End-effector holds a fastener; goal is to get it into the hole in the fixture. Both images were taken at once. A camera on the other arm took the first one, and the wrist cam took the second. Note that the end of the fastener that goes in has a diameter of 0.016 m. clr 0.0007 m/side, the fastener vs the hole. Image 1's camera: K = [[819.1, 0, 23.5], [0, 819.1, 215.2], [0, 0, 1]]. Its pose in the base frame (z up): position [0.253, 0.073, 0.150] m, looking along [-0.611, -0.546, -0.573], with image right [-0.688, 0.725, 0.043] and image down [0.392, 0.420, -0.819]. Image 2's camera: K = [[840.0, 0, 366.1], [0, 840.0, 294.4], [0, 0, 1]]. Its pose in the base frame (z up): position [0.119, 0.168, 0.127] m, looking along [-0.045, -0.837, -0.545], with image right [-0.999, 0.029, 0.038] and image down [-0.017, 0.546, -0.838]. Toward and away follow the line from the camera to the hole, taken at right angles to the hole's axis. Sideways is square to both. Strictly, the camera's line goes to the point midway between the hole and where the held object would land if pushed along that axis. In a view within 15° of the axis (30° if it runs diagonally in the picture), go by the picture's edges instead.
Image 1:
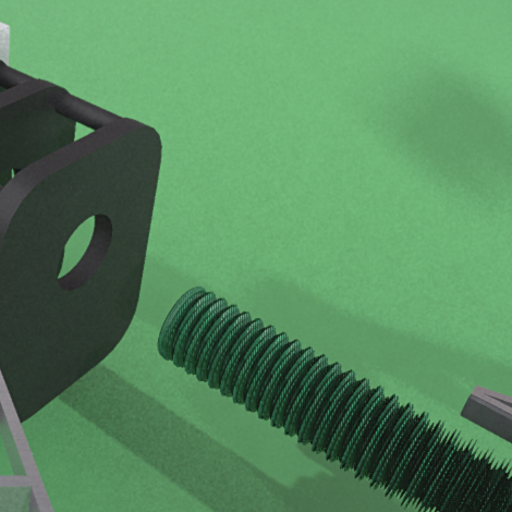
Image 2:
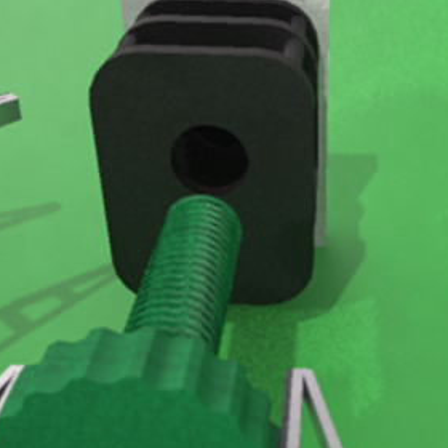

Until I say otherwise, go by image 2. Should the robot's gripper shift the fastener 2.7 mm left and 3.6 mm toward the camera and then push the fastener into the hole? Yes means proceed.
Yes. It's already straight, so go ahead.
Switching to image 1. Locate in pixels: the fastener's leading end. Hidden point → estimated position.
(180, 320)
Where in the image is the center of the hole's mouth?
(85, 252)
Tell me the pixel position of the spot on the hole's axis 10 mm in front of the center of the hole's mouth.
(124, 275)
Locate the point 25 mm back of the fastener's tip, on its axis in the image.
(298, 390)
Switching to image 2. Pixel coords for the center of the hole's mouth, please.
(209, 161)
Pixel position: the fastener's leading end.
(203, 228)
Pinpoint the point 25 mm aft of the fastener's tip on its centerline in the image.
(184, 295)
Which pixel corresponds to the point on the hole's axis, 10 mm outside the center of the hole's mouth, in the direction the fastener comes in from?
(203, 180)
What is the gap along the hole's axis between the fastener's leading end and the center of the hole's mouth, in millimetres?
23.0
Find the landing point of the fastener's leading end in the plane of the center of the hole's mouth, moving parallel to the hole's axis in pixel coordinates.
(217, 179)
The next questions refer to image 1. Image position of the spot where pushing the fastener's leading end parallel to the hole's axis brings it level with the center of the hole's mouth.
(88, 266)
